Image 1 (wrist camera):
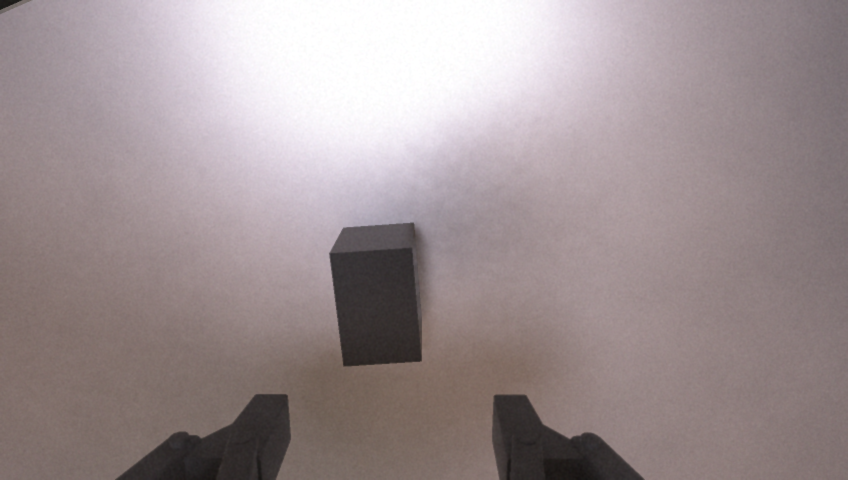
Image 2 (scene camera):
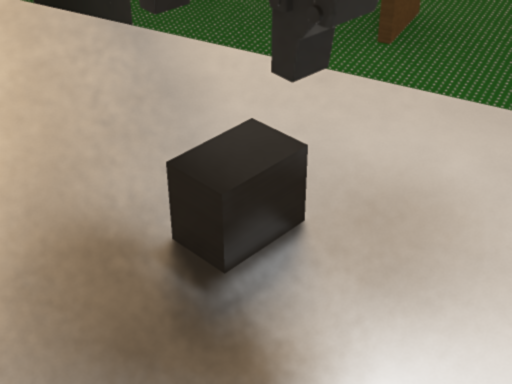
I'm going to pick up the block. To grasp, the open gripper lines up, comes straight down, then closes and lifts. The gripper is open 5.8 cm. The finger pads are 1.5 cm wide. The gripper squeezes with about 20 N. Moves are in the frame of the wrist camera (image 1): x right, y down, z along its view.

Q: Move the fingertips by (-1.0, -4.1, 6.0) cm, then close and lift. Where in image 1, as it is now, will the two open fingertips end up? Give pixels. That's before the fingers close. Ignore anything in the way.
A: (301, 266) and (449, 266)

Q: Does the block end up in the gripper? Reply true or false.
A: true
